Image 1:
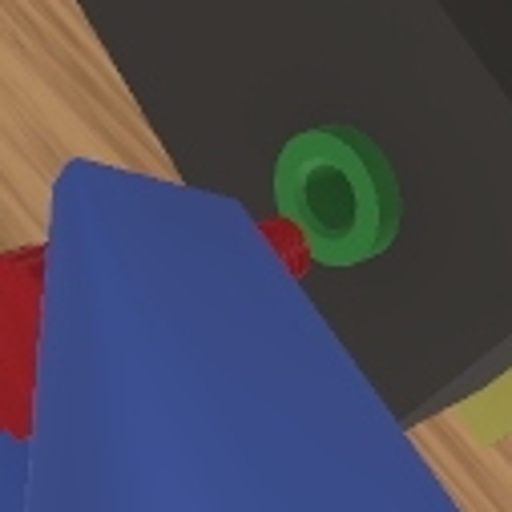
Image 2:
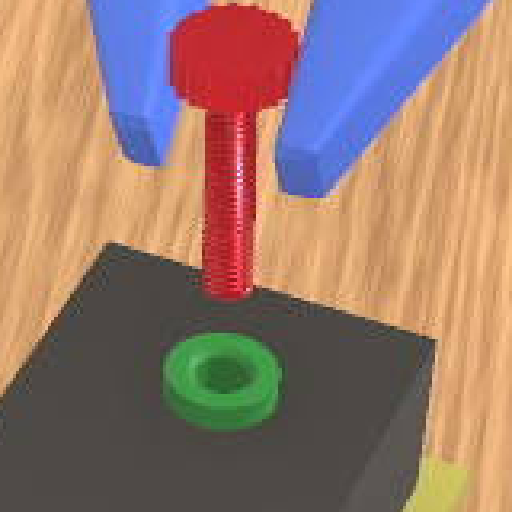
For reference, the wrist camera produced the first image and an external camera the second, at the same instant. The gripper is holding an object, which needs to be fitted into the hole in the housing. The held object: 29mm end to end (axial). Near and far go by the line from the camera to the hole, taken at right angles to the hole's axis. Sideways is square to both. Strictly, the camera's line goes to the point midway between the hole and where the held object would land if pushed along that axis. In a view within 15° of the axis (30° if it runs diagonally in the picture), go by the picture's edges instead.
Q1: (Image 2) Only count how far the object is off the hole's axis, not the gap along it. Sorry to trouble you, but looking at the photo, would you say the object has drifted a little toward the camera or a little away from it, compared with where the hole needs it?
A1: away

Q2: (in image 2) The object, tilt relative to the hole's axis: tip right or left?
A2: Right

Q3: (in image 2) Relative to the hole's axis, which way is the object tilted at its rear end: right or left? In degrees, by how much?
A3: Left, 3°

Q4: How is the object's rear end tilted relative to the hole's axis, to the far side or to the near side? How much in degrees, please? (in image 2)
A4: Far side, 1°
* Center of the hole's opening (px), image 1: [325, 198]
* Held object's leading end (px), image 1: [286, 247]
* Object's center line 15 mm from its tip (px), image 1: [153, 296]
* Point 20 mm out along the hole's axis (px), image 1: [151, 262]
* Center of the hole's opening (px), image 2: [222, 369]
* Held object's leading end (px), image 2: [227, 285]
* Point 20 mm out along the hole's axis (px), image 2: [236, 209]
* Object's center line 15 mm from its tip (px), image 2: [230, 160]
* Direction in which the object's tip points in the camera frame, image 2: [0.07, 0.77, 0.64]
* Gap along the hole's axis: 8 mm
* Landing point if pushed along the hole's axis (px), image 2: [221, 348]
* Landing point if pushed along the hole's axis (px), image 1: [352, 221]

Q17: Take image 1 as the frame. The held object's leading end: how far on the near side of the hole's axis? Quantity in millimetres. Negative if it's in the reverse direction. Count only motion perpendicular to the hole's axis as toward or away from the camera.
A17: 2

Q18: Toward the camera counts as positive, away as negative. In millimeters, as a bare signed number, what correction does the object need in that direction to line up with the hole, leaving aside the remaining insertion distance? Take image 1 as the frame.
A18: -2

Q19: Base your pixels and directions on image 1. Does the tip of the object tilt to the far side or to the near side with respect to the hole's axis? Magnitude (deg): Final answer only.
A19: Far side, 3°

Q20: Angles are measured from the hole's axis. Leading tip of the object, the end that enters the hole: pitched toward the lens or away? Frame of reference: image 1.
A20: Away
